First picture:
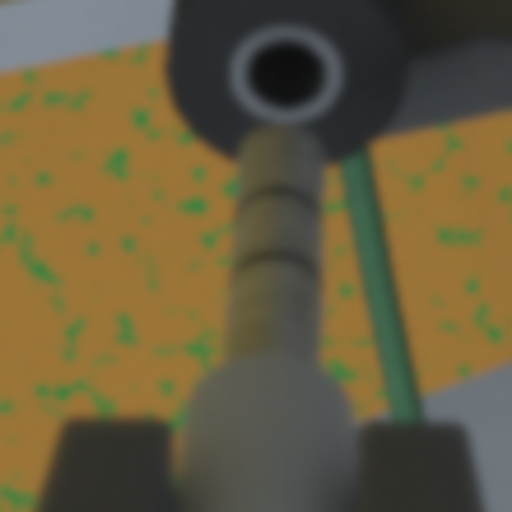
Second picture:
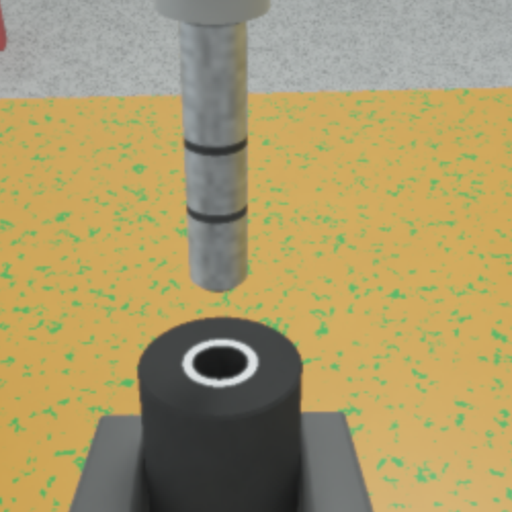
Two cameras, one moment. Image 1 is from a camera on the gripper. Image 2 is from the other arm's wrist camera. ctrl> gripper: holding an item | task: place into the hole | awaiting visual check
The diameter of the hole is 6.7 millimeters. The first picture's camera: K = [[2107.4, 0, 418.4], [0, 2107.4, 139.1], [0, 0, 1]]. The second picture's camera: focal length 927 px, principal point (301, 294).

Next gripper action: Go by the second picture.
It's lined up and straight, so slide it straight in.
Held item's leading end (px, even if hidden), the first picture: (282, 153)
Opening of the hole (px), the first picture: (286, 74)
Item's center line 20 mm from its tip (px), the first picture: (274, 320)
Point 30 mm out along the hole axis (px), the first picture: (276, 309)
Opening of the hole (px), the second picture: (220, 362)
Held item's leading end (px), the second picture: (218, 281)
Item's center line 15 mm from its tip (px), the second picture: (215, 156)
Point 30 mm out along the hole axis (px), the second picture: (214, 121)
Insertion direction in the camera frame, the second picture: [-0.03, 0.83, 0.56]
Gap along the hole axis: 11.2 mm
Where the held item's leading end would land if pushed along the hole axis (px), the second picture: (220, 362)
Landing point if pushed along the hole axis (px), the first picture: (285, 74)
